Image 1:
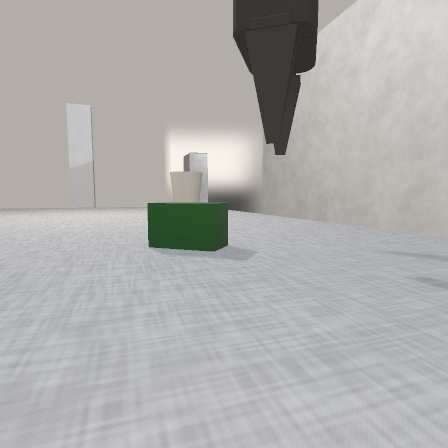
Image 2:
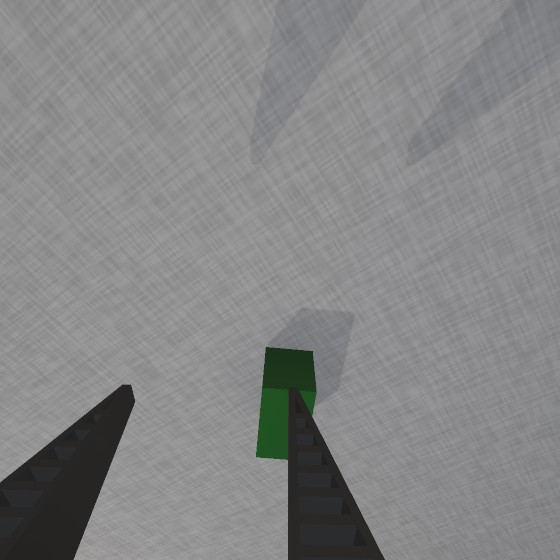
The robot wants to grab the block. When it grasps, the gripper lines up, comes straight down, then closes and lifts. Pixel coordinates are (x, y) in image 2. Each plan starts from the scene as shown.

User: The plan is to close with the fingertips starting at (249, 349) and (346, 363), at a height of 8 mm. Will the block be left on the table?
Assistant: No

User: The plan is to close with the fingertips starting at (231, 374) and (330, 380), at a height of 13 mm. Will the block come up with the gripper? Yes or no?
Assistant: Yes

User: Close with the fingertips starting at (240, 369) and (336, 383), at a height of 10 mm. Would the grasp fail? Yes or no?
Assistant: No
